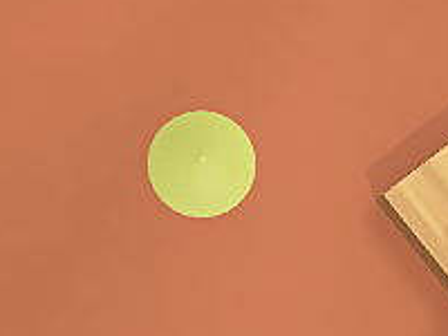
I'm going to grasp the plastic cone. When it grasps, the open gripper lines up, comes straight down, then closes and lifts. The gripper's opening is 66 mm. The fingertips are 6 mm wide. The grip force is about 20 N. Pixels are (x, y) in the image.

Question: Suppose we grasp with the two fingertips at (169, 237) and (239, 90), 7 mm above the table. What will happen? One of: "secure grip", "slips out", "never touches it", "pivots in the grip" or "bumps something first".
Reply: slips out
